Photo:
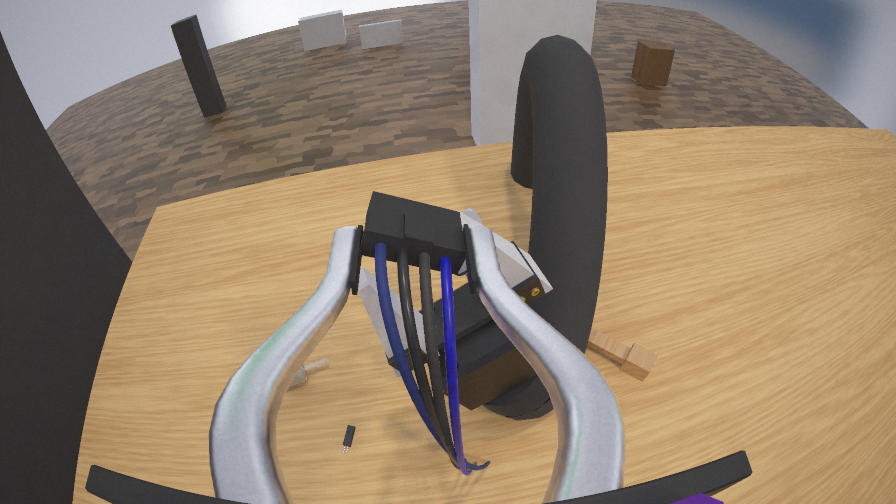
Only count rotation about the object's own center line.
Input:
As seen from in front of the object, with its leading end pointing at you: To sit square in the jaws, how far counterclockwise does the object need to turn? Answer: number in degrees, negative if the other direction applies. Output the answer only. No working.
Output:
-17
